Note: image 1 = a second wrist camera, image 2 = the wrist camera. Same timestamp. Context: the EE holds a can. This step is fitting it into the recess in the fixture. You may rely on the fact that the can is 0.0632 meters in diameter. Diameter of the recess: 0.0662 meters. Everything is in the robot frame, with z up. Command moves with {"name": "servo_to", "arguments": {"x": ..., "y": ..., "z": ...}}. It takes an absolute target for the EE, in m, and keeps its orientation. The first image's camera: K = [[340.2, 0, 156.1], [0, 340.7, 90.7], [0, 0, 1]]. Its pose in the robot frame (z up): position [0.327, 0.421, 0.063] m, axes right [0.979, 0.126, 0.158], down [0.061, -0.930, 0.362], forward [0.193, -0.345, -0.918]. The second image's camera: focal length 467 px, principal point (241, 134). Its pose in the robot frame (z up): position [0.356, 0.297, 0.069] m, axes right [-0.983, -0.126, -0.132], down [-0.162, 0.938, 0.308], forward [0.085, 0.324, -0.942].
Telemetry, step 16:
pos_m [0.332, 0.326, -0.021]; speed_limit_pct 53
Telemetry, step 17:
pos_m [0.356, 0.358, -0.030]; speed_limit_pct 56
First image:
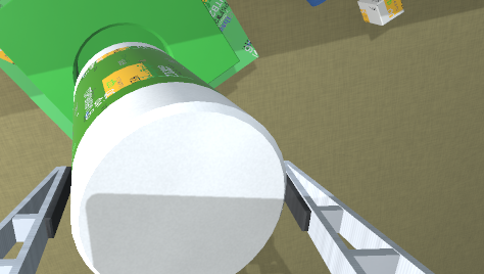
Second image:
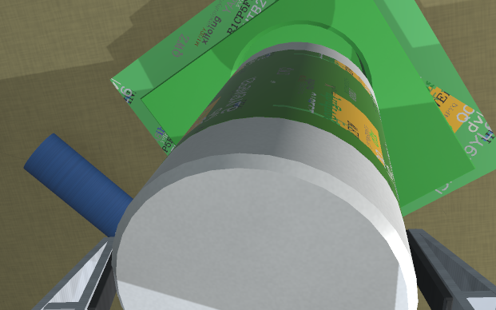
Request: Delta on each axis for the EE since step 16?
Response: [0.024, 0.032, -0.009]
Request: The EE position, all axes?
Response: [0.356, 0.358, -0.030]
